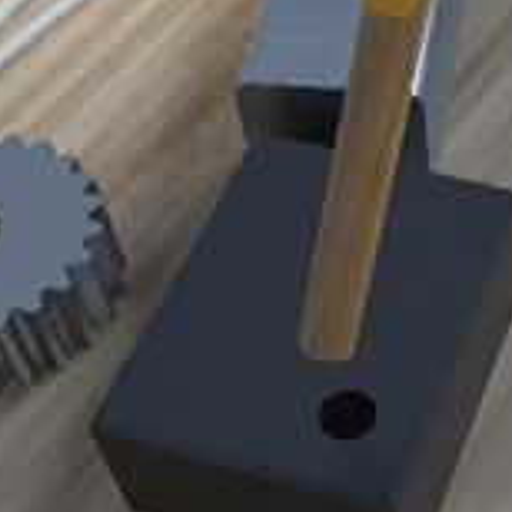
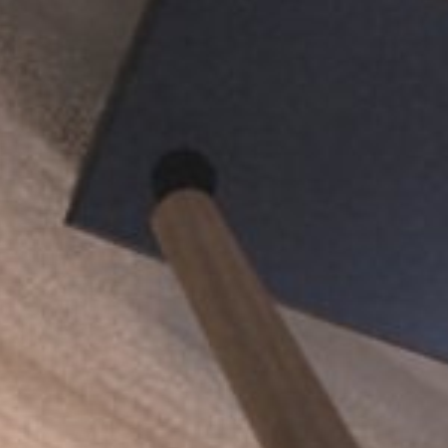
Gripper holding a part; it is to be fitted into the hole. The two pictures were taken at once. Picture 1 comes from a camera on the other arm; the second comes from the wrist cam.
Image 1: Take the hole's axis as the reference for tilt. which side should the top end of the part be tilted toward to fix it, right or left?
left
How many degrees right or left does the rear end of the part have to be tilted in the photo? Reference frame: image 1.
18° left.
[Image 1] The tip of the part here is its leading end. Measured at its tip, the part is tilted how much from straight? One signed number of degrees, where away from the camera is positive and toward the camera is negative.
-13°
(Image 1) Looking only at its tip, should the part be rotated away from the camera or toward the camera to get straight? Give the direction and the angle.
Away from the camera, 13°
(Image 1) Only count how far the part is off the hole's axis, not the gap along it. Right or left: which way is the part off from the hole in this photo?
It's off to the left.
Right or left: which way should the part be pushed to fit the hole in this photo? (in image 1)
It should be pushed to the right.
